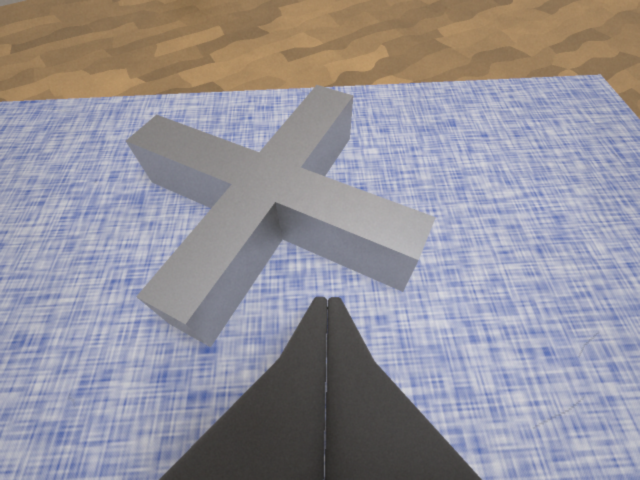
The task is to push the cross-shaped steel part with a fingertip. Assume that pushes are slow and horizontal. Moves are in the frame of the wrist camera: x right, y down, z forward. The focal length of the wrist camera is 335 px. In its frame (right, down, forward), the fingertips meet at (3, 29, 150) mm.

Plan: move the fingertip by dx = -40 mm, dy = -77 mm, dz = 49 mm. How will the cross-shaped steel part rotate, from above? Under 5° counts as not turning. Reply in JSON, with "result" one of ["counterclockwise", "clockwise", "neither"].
{"result": "neither"}

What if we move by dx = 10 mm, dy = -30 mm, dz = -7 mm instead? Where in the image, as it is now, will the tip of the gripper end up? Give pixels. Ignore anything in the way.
(350, 238)

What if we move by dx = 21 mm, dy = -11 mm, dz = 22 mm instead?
(366, 275)

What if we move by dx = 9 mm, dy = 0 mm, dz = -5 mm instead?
(348, 307)
